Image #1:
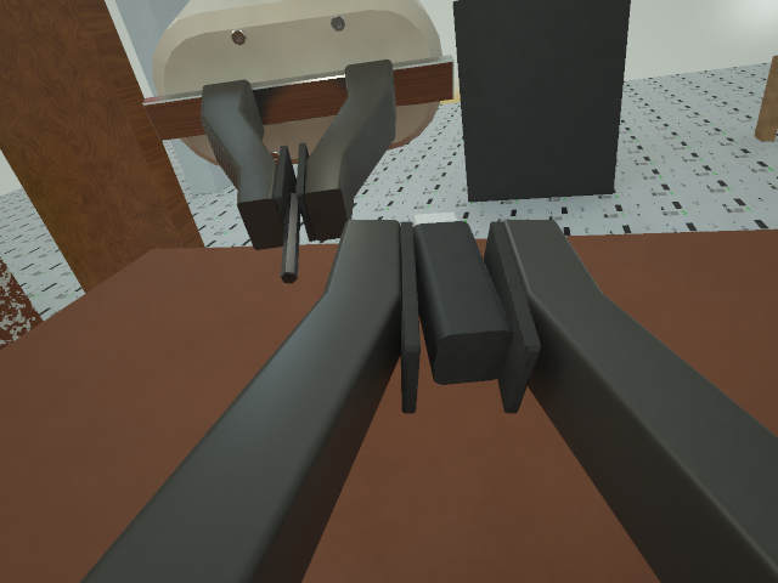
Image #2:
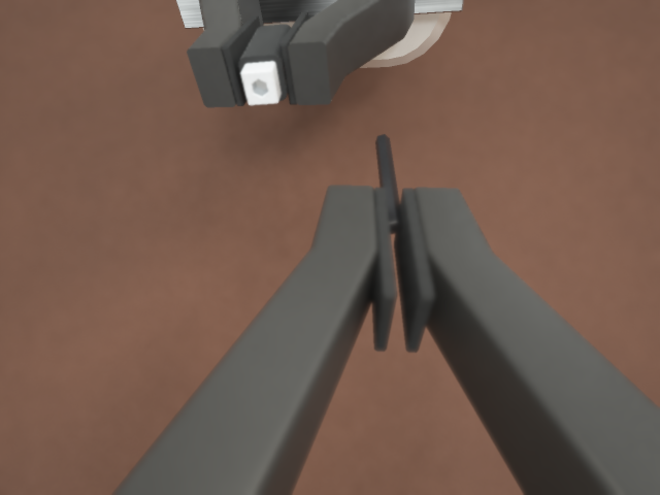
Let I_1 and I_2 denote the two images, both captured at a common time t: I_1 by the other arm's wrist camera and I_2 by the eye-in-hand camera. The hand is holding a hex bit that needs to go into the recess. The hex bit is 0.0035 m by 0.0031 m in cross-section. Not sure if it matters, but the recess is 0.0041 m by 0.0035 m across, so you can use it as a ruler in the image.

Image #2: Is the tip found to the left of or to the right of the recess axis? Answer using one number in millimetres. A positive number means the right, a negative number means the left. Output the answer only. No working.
30

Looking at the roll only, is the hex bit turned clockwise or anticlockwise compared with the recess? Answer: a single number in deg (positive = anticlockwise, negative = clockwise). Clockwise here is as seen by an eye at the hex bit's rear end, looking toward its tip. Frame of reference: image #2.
-16

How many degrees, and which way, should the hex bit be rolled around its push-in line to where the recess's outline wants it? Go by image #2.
16° counterclockwise.

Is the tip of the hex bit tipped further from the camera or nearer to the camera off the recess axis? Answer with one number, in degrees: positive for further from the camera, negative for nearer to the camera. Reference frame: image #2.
-1

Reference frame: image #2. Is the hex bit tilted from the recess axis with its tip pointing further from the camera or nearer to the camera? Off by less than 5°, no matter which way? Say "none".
none

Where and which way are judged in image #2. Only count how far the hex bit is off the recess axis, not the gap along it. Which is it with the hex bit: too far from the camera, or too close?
Too far from the camera, 7 mm.

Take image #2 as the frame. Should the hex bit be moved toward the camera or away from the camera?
toward the camera
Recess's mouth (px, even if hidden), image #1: [432, 230]
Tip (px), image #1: [288, 278]
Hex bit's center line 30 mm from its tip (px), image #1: [294, 201]
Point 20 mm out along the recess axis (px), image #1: [416, 175]
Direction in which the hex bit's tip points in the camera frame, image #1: [0.12, 0.67, -0.73]
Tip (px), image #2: [382, 140]
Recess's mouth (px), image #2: [259, 88]
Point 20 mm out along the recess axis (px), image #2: [243, 130]
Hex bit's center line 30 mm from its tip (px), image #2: [393, 222]
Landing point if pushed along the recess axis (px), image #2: [381, 131]
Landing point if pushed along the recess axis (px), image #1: [287, 293]

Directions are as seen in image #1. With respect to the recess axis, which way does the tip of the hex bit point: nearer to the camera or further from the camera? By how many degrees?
Nearer, 1°
